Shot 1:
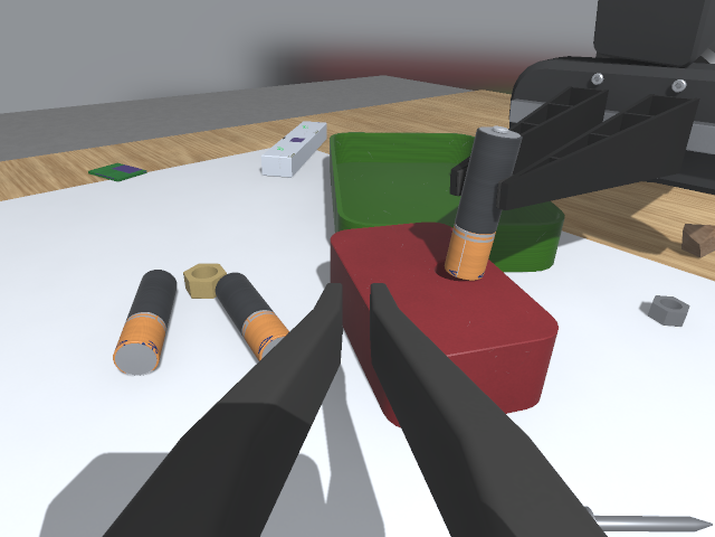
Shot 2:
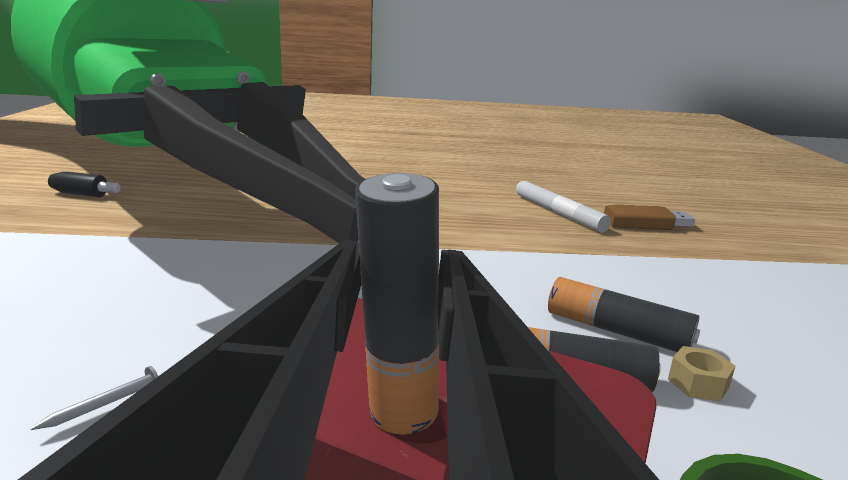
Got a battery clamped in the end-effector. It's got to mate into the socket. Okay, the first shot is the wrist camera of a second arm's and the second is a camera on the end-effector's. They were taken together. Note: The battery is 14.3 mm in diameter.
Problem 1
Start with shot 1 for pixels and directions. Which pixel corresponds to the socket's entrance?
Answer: x=456, y=269

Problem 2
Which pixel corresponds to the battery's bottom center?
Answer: x=463, y=271

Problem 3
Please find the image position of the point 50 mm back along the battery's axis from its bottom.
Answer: x=499, y=131

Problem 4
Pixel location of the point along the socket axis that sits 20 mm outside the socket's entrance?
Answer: x=463, y=218

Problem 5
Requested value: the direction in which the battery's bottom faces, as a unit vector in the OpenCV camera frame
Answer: [-0.13, 0.88, 0.46]

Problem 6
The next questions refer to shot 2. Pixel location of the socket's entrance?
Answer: x=420, y=415

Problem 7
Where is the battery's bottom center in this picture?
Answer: x=404, y=410

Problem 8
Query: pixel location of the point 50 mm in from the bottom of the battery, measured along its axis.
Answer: x=397, y=186

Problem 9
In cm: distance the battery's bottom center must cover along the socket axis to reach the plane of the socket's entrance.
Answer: 0.08 cm

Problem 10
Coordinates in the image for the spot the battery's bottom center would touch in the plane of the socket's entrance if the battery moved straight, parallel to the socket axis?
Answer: x=403, y=413

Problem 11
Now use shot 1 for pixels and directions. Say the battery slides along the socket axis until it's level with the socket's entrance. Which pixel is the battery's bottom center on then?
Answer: x=463, y=273

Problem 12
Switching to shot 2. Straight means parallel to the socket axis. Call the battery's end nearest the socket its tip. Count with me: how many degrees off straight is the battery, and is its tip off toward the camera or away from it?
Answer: 5 degrees, away from the camera.

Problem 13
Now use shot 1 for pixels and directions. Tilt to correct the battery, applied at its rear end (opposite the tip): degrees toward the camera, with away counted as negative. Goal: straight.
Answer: 2°

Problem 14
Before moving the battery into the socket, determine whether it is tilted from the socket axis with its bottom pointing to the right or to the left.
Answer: left

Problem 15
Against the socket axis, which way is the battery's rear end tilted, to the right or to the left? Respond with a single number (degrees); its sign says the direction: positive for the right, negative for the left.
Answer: 6
